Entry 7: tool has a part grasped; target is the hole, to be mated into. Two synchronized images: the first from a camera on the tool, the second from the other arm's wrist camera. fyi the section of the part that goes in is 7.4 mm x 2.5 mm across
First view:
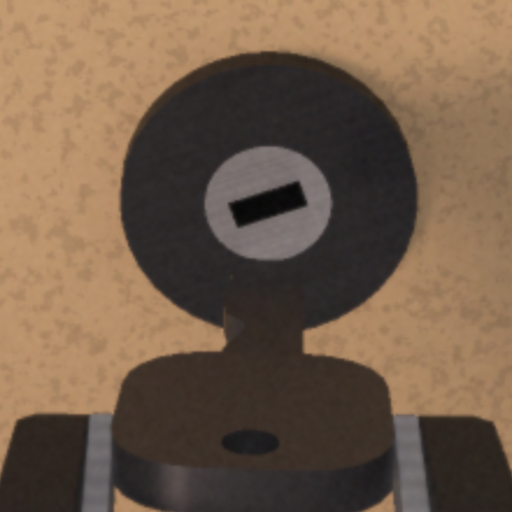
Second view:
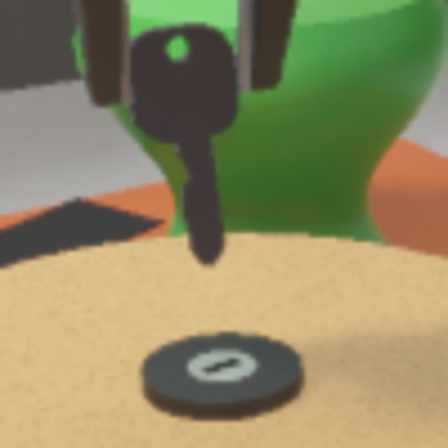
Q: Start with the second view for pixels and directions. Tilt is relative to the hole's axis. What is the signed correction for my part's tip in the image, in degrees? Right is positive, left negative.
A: -4°
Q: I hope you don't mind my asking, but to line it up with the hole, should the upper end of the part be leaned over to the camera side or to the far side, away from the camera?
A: Camera side
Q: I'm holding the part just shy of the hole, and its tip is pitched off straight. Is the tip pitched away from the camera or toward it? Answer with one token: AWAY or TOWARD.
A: TOWARD
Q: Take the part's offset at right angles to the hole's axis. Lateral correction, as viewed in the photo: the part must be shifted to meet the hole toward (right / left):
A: Right
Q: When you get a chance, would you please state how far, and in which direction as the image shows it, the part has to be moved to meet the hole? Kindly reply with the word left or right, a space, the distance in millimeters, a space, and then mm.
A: right 1.5 mm
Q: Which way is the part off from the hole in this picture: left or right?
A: left
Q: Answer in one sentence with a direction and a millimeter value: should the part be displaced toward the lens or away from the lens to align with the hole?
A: It should be displaced 2.2 mm toward the lens.
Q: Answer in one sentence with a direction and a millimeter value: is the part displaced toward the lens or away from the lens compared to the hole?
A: It is displaced 2.2 mm away from the lens.
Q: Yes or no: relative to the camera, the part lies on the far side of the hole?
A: Yes
